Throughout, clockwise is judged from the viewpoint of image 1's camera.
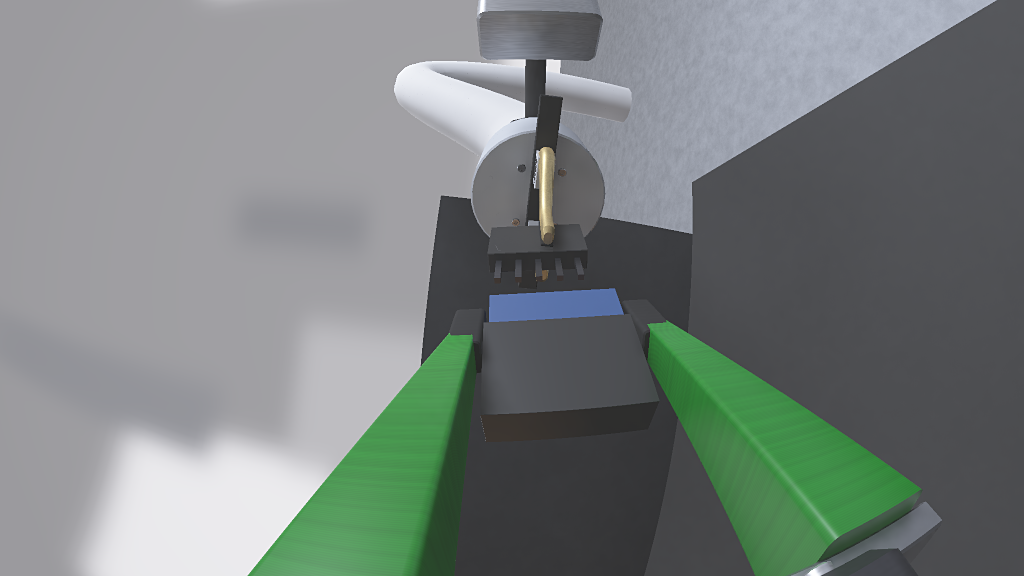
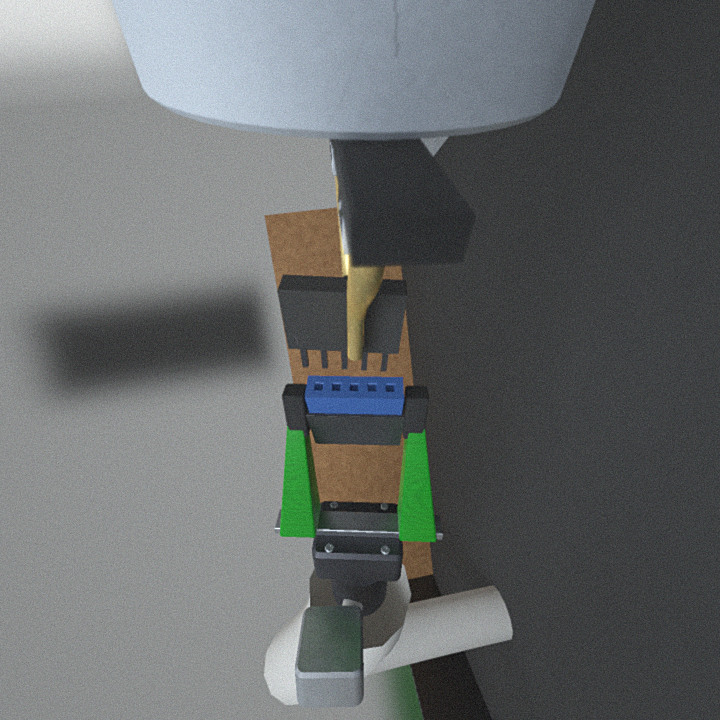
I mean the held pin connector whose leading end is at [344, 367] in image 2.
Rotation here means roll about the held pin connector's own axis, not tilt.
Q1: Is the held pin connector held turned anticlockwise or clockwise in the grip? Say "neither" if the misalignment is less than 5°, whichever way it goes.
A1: anticlockwise
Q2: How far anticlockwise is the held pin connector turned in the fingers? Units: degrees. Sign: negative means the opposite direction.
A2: 9
